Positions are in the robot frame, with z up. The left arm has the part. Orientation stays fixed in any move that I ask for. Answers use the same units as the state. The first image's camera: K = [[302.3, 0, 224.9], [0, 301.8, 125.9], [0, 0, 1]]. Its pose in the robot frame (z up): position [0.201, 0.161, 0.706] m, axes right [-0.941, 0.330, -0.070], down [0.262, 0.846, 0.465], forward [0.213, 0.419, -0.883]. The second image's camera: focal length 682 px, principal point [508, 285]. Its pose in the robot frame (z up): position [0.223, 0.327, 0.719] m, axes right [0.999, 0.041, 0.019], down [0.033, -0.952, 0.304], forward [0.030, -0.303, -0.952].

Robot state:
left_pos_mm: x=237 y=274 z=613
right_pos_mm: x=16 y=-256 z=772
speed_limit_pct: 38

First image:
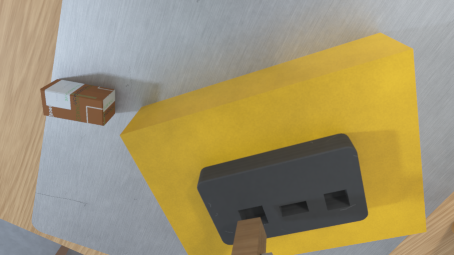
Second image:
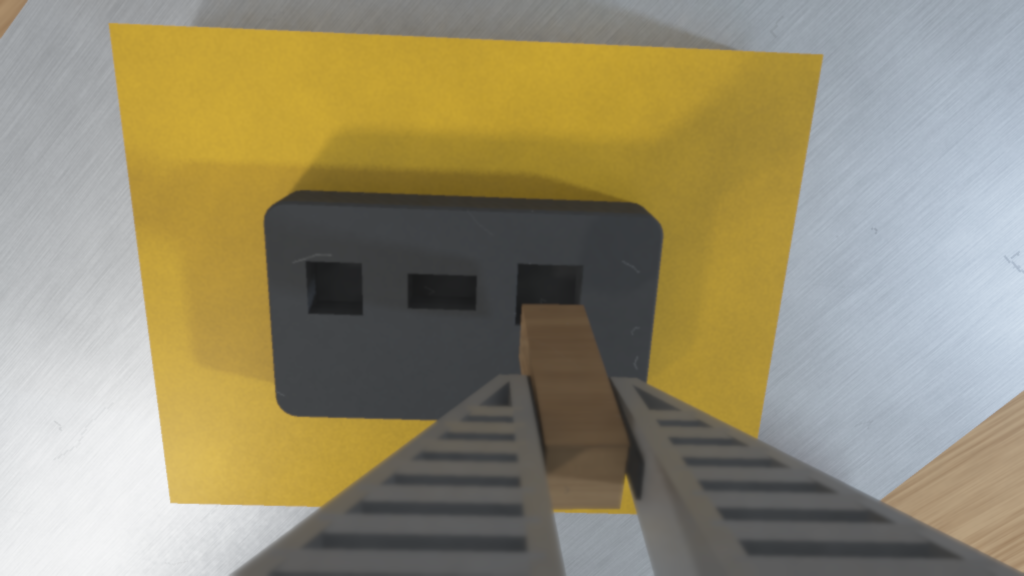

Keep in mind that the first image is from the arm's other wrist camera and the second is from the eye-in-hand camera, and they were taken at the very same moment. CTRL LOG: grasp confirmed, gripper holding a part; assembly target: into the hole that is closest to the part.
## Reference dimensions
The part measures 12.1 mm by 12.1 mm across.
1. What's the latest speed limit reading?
38%

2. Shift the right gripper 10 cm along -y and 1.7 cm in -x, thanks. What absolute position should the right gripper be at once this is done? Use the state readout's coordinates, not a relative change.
x=-1 y=-356 z=772

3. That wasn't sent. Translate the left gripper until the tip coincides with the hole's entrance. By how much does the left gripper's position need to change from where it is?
x=0 y=4 z=-11
